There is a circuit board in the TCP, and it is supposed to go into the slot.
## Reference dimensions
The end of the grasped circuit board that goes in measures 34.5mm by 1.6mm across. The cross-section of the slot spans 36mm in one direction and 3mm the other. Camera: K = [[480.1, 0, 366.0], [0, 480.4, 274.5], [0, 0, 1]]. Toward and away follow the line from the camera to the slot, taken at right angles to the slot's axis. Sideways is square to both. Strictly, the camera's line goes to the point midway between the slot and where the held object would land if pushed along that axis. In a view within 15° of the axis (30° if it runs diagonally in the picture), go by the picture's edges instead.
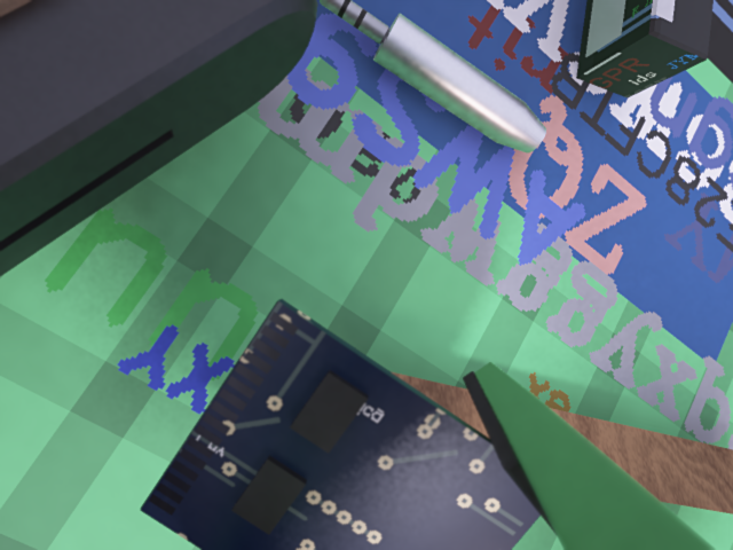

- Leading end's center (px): x=207, y=407
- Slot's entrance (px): x=41, y=219
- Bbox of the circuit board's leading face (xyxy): [138, 297, 280, 509]
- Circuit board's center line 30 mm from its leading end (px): x=399, y=533
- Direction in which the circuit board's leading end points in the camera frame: [-0.83, -0.56, -0.04]
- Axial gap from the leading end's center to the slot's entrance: 29.4 mm
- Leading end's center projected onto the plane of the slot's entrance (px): x=42, y=225
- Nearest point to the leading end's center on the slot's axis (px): x=211, y=407
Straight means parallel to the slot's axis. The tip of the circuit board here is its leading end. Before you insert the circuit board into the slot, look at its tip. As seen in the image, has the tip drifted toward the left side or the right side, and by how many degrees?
The left side, 13 degrees
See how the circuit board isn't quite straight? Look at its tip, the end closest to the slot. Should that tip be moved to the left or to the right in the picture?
Right
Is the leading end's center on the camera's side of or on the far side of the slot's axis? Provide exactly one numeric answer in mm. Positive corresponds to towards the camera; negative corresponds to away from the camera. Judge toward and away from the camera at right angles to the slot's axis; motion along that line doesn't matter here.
-2.3
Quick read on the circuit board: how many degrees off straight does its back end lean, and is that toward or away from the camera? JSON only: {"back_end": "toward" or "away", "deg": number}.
{"back_end": "toward", "deg": 13}
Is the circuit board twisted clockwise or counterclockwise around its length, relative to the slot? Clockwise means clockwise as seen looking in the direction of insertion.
Counterclockwise
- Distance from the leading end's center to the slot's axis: 2.3 mm
